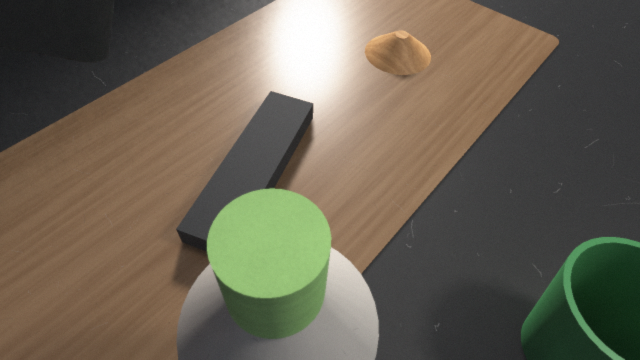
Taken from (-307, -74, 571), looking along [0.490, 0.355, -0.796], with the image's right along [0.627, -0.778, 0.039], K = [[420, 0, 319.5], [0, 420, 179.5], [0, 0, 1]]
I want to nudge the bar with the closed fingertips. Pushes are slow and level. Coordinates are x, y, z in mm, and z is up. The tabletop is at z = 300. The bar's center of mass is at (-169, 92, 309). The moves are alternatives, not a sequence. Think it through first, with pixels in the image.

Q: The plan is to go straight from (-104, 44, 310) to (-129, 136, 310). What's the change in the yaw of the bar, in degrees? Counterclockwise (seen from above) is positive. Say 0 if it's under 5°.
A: Center of mass: (254, 165)
Path: (351, 147) to (249, 112)
Looking along the push, its line passes 51 mm right of the center of mass.
Pushing on the right turns it counterclockwise.
Answer: 34

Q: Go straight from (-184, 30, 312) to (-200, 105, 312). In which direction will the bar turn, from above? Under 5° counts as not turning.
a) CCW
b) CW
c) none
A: Center of mass: (254, 165)
Path: (301, 218) to (212, 178)
Looking along the push, its line passes 27 mm left of the center of mass.
Pushing on the left turns it clockwise.
Answer: b
